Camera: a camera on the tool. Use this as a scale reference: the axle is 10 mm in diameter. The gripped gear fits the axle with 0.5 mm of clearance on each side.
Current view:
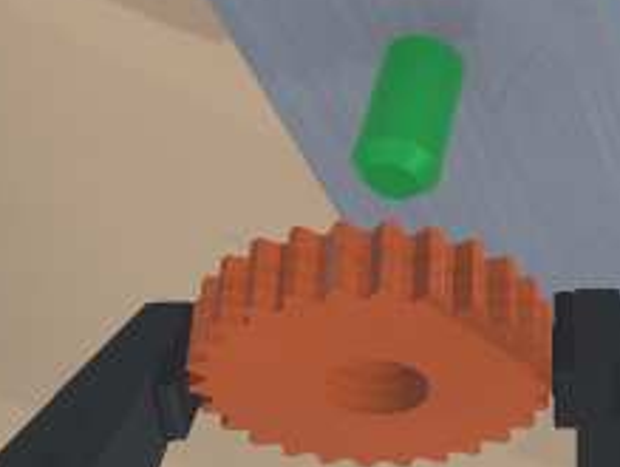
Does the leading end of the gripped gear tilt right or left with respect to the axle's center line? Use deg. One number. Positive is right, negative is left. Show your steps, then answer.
Leading end at (377, 324)
10 mm back along its center line: (373, 412)
If it were straight, that would be at (354, 409)
The difference has a component of 18.7 px right
At about 10.52 px/mm, that's 18.7 / 10.52 = 1.8 mm
Its tail end leans asin(1.8 / 10) = 10° that way, so its leading end points left
So: -10
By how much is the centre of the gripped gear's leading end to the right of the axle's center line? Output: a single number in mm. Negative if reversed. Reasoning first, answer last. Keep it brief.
Leading end at (377, 324), axle at (392, 181)
Gap along the axis ≈ 19.9 mm
Pushed straight on, it lands at (417, 174)
Its miss has a component of 22.1 px right
Scale that way ≈ 9.28 px/mm
Offset = 22.1 / 9.28 = 2.4 mm
So: 2.4
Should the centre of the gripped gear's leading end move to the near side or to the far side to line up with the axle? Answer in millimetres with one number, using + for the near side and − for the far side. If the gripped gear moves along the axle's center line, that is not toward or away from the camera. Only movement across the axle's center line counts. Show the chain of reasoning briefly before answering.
Leading end at (377, 324), axle at (392, 181)
Gap along the axis ≈ 19.9 mm
Pushed straight on, it lands at (417, 174)
Its miss has a component of 13.9 px to the near side
Scale that way ≈ 5.68 px/mm
Offset = 13.9 / 5.68 = 2.4 mm
So: -2.4
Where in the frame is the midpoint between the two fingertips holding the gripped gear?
(385, 322)
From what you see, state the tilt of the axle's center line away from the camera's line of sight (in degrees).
52 degrees
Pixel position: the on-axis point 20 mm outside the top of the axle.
(350, 331)
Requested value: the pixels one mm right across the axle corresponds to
9.2
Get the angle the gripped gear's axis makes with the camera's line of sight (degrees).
58 degrees
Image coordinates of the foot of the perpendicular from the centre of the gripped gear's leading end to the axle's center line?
(350, 330)
